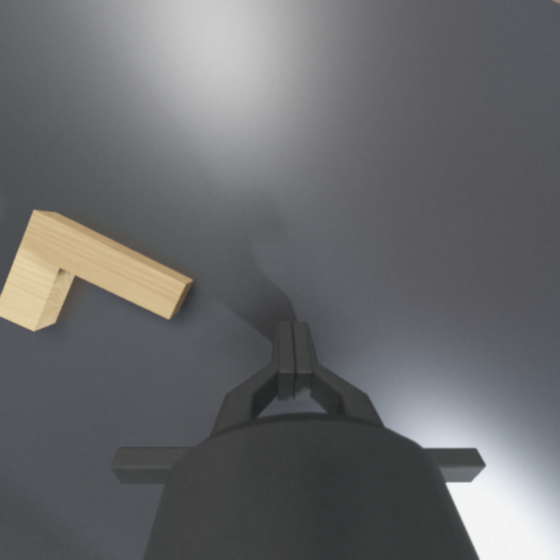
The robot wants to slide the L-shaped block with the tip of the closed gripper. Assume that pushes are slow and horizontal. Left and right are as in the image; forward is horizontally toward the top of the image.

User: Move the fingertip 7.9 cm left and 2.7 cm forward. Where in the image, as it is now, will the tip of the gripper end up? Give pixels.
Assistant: [128, 284]

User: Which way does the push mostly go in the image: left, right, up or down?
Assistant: left

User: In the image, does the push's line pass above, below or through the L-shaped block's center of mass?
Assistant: Through it

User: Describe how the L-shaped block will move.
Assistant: It slides along with almost no turn.
